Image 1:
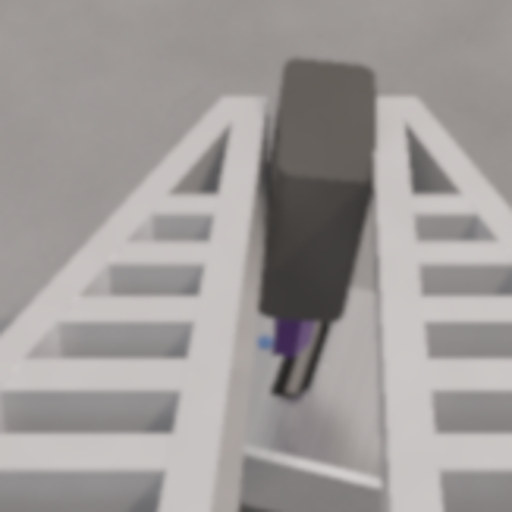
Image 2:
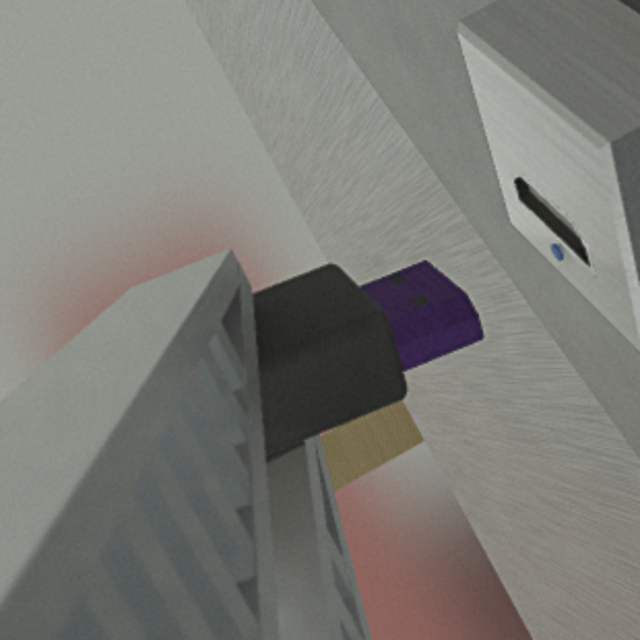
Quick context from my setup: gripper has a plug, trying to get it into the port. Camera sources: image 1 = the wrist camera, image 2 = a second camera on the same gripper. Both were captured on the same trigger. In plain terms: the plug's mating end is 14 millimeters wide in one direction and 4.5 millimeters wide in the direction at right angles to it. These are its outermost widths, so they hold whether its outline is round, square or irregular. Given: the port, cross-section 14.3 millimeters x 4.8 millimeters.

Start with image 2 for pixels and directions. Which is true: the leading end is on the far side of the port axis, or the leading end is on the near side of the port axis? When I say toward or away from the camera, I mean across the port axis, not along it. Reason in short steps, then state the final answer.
Image 2: leading end at (451, 293), port at (549, 215)
Image 1: leading end at (292, 308), port at (303, 352)
Let g be the gap along the axis, d the offset away from image 2's camera, and s the offset downward in image 2
s ≈ 2.2 mm
In image 2 it looks 12.4 mm out along the axis: 0.96 g + 0.28 d = 12.4
In image 1 it looks 5.2 mm out along the axis: 0.56 g + 0.75 d - 0.36 s = 5.2
Solving: g = 13.5 mm, d = -2.1 mm
So: near side

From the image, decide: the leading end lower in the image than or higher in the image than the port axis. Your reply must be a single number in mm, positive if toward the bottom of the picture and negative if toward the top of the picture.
2.2

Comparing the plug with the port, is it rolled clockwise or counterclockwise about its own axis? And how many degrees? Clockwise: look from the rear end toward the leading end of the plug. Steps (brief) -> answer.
Across its leading end, its midline runs from (446, 274) to (456, 313)
Matched to the port, that would run from (449, 277) to (453, 310)
So it's rolled about 15° counterclockwise
So: counterclockwise, 15°

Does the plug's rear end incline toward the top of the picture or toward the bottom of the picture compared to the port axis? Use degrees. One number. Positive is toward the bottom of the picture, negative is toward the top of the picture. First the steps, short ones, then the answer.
Leading end at (451, 293)
20 mm back along its center line: (270, 366)
If it were straight, that would be at (278, 388)
The difference has a component of 23.2 px toward the top of the picture
At about 10.09 px/mm, that's 23.2 / 10.09 = 2.3 mm
Its rear end leans asin(2.3 / 20) = 7° that way, so its leading end points toward the bottom of the picture
So: -7

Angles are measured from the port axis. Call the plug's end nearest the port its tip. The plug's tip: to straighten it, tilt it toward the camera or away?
Toward, by 5°.

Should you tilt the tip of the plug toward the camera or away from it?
toward
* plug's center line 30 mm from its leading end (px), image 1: (324, 139)
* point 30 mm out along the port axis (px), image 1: (297, 199)
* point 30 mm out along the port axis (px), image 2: (297, 353)
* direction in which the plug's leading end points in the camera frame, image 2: [0.92, -0.35, 0.15]
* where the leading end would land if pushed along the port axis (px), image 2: (565, 231)
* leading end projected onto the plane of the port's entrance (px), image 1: (295, 371)
